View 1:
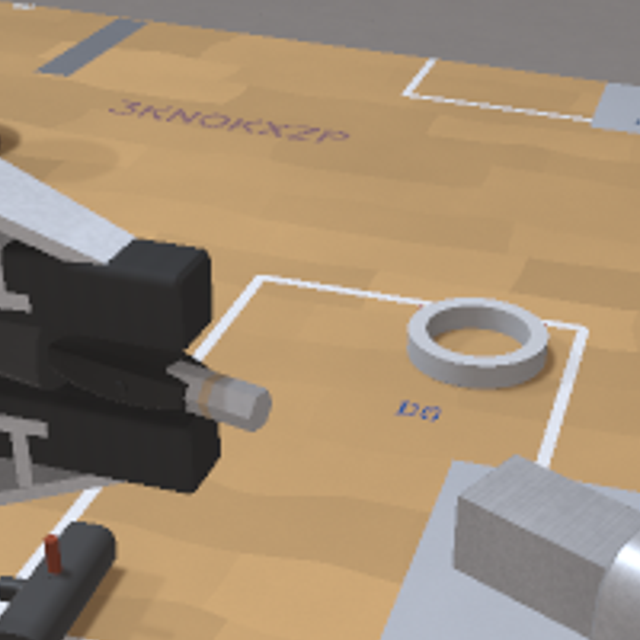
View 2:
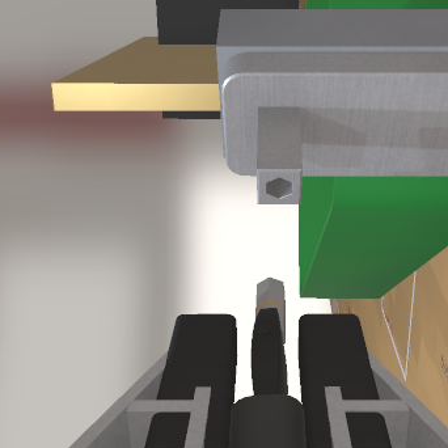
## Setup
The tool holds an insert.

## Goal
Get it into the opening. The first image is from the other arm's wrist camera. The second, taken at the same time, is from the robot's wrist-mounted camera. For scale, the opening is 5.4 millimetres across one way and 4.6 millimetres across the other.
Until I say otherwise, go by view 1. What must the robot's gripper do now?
Swing the insert's tail end 7 degrees up in the image and 9 degrees away from the camera, pivoting on its tip. Roll it 7 degrees clockwise, as seen from its tail end. Shift the insert 0.9 mm up in the image and 3.3 mm away from the camera. Then push it straight in.
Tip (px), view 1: x=261, y=410
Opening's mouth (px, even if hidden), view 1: x=481, y=509
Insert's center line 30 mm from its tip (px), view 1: x=18, y=331
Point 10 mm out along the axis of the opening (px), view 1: x=397, y=467
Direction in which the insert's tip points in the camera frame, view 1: [0.91, 0.29, -0.31]
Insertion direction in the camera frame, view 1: [0.80, 0.38, -0.46]
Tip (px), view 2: x=271, y=288
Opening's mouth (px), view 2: x=279, y=188
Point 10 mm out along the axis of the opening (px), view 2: x=279, y=228
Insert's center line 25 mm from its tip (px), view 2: x=269, y=428
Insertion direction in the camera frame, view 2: [0.01, -0.70, 0.71]
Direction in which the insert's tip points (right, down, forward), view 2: [0.02, -0.54, 0.84]
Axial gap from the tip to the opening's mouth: 25.0 mm
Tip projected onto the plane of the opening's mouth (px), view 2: x=271, y=176
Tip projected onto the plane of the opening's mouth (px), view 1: x=462, y=510
